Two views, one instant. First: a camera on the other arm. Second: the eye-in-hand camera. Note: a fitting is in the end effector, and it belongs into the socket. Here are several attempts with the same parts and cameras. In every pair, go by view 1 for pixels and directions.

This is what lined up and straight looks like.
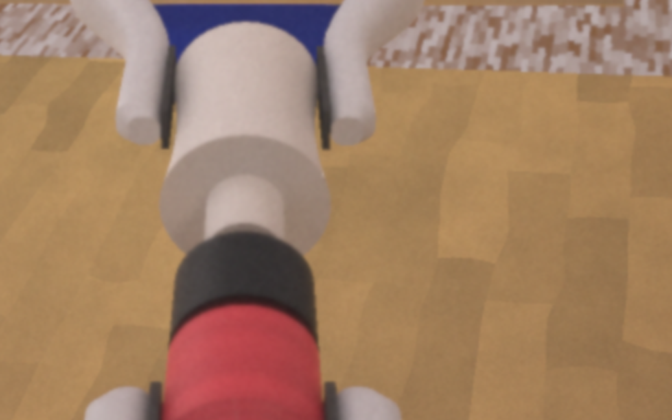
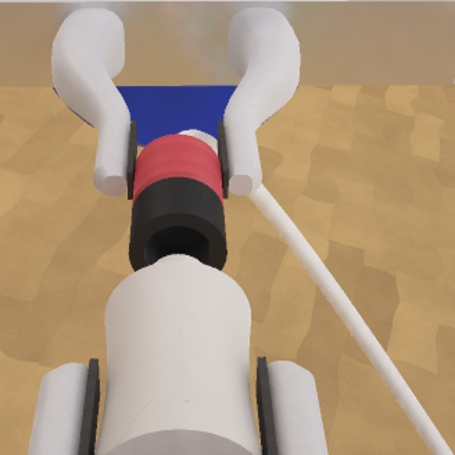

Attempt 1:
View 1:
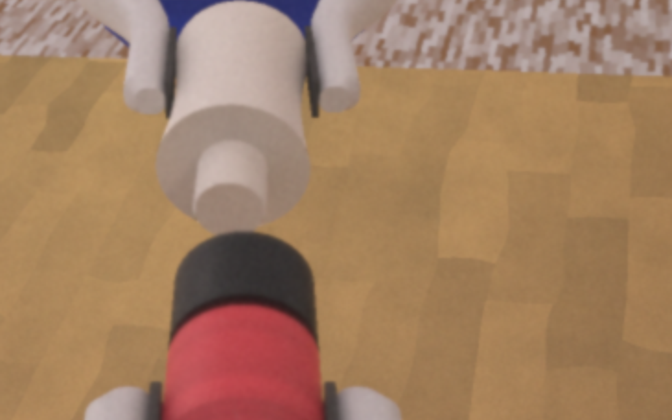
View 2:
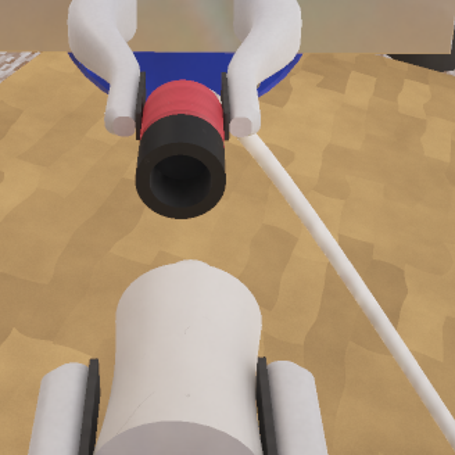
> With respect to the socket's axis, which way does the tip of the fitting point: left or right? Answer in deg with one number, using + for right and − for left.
-2
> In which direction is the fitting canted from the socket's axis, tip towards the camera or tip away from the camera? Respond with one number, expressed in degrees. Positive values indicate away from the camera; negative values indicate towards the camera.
+2
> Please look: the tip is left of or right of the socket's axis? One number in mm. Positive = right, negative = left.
-2
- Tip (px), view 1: (229, 210)
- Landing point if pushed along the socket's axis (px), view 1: (226, 322)
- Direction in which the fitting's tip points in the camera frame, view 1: [-0.04, 0.46, -0.89]

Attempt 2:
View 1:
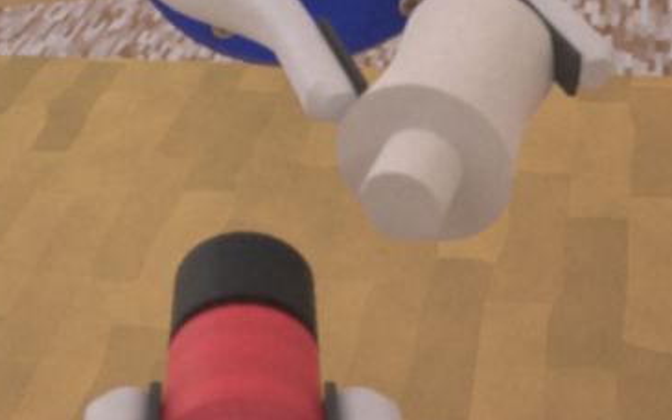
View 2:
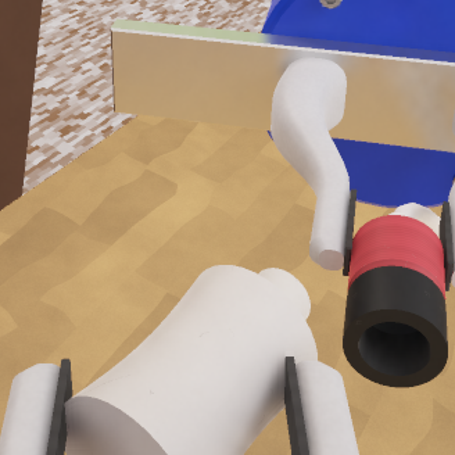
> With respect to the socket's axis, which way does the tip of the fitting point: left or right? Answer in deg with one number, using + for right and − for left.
-23
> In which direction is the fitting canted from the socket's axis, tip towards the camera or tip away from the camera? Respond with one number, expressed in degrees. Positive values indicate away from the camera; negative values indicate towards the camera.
-3
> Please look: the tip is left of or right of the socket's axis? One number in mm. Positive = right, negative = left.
+17
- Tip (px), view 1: (400, 207)
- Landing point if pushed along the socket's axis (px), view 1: (402, 220)
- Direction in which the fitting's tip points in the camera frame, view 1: [-0.40, 0.38, -0.83]

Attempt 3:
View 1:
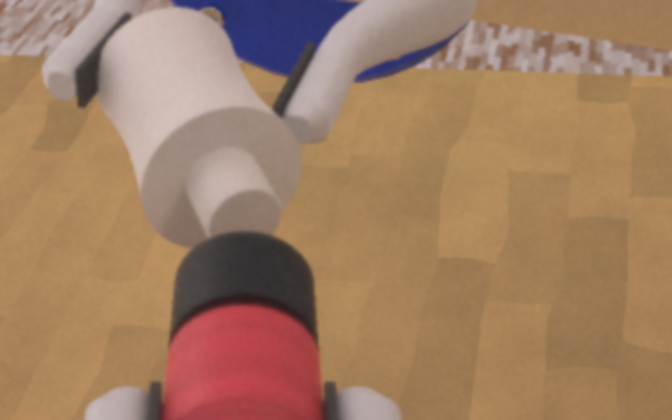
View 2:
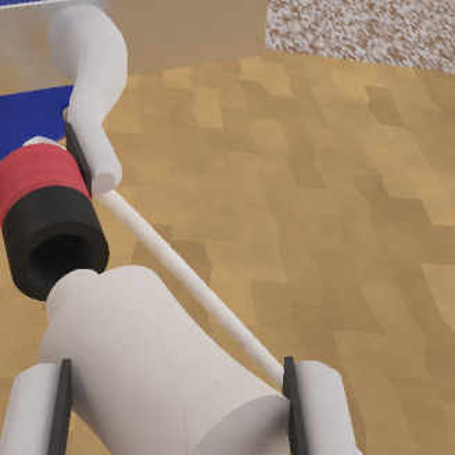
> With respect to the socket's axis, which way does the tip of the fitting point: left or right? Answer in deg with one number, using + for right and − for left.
+19
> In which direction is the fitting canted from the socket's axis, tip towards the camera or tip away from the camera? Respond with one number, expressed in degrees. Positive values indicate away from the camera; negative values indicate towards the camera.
-1
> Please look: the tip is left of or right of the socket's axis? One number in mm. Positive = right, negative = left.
0
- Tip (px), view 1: (245, 221)
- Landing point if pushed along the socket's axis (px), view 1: (244, 276)
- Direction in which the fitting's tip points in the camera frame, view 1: [0.32, 0.40, -0.86]
